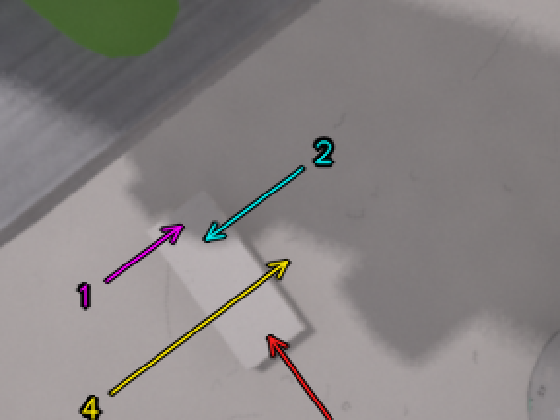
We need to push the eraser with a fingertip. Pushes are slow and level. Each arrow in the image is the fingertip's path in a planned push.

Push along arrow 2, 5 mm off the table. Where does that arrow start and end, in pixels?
From (302, 168) to (207, 239)

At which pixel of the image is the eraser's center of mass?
(228, 280)

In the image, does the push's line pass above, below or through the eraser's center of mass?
Above it

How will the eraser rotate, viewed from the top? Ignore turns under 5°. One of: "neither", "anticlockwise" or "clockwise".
anticlockwise
